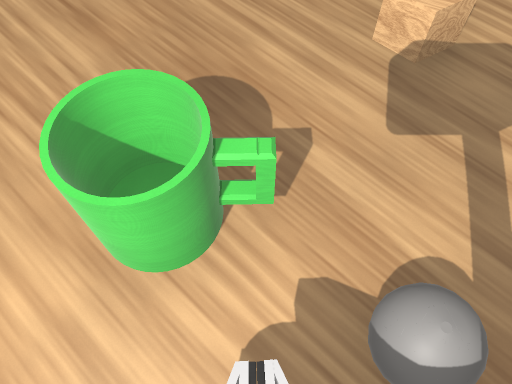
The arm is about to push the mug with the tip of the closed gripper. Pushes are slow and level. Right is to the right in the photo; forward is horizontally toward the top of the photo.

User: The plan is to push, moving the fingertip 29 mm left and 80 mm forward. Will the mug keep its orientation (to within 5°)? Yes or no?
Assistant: No
